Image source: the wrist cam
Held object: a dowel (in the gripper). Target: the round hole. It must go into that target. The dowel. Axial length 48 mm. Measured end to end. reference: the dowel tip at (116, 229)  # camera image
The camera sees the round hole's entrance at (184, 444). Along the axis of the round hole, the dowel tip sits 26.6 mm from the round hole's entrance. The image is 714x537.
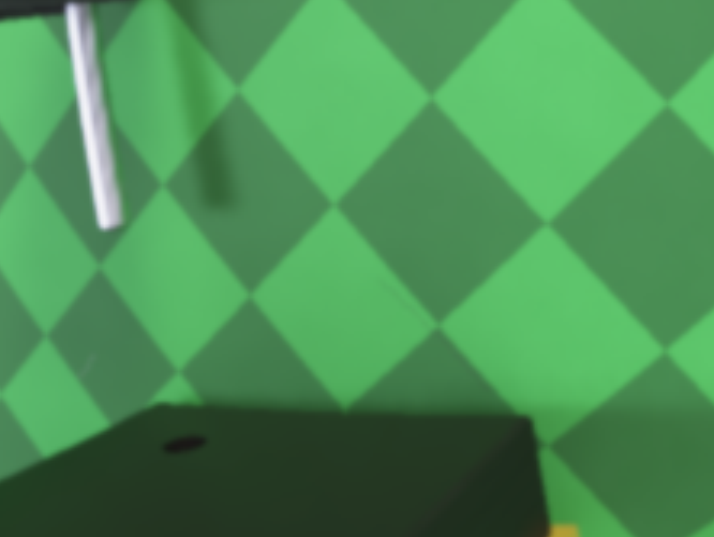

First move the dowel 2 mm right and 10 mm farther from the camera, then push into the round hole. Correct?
No. That move goes the wrong way. Shift the dowel 2 mm right and 10 mm closer to the camera. Then guide it straight in.

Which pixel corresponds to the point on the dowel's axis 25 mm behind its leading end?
(85, 36)

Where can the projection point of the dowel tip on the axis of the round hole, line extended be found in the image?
(137, 236)

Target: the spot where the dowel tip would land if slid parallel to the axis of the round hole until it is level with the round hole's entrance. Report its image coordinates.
(159, 423)

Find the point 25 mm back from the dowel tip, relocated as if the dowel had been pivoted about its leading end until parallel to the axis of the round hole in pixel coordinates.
(80, 37)
